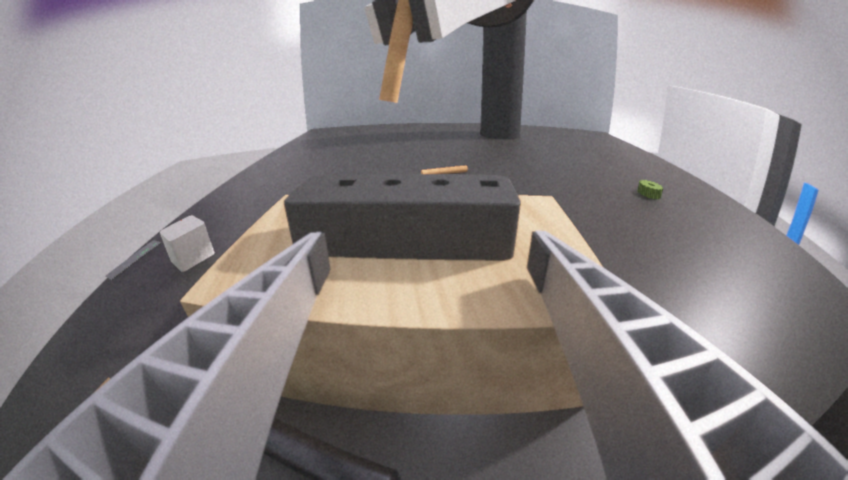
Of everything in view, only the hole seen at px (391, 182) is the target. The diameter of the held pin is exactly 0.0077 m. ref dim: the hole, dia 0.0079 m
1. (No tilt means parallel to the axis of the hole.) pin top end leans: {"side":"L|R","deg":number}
{"side":"R","deg":12}

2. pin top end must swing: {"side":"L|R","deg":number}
{"side":"L","deg":12}

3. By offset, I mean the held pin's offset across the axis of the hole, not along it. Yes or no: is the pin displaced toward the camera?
No

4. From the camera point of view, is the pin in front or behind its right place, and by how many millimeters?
Behind, 12.2 mm

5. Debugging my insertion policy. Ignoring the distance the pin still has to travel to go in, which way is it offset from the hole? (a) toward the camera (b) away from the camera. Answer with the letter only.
b
